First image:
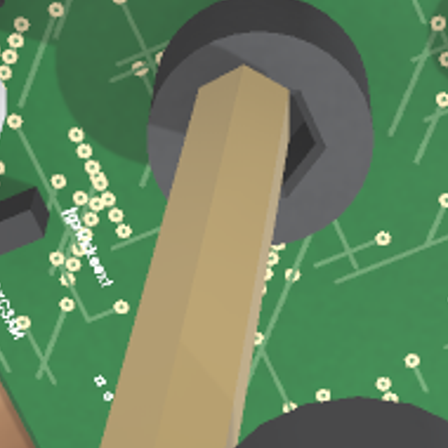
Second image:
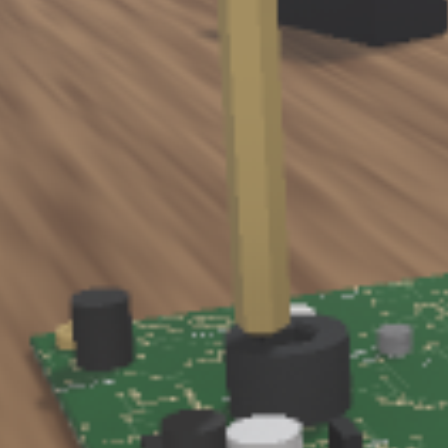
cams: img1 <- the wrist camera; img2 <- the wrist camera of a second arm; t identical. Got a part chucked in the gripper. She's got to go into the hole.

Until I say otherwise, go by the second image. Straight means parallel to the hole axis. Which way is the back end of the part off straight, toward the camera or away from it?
Toward the camera, by 3.8°.
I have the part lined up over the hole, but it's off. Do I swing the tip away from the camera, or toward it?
Toward the camera.
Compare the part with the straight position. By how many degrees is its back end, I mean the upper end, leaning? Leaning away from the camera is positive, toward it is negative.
-3.8°
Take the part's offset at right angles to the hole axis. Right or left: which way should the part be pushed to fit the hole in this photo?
It should be pushed to the right.
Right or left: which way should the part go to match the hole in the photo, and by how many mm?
Right, 2.4 mm
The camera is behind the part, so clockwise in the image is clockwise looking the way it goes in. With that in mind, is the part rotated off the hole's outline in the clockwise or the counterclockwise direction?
It's rotated off in the clockwise direction.
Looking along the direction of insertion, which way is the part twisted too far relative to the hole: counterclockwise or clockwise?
clockwise
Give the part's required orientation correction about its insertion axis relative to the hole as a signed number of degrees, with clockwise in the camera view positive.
-23.6°
